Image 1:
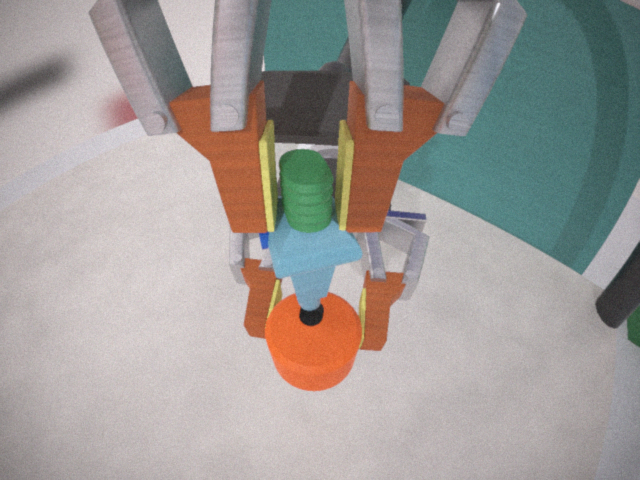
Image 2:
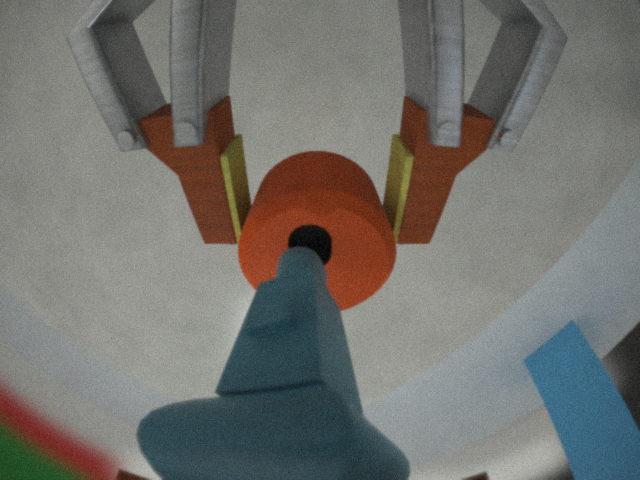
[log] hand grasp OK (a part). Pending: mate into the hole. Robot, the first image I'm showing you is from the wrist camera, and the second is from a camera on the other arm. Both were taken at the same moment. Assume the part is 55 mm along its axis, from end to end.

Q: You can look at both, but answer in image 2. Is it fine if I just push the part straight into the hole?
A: Not yet. Turn the part 24 degrees clockwise, as seen from its back end. Move the part 1.3 mm right and 1.3 mm farther from the camera. Then push it straight in.

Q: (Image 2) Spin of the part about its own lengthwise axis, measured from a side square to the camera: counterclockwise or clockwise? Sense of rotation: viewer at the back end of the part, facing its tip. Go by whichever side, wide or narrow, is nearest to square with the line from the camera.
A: Counterclockwise

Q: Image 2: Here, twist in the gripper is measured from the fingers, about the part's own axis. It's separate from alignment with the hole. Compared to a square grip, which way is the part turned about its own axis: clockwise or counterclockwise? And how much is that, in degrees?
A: Counterclockwise, 15 degrees
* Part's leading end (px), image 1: (308, 298)
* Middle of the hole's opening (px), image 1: (311, 312)
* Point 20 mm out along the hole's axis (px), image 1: (310, 282)
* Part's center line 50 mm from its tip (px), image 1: (305, 184)
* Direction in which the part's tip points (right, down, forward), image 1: [0.00, 0.73, 0.68]
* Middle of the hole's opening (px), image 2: (310, 248)
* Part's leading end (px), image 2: (302, 267)
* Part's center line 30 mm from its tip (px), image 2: (294, 427)
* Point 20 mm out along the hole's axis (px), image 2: (307, 324)
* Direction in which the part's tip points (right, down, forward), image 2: [0.00, -0.55, 0.83]
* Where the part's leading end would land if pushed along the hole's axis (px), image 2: (304, 243)
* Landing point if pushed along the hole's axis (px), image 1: (308, 309)
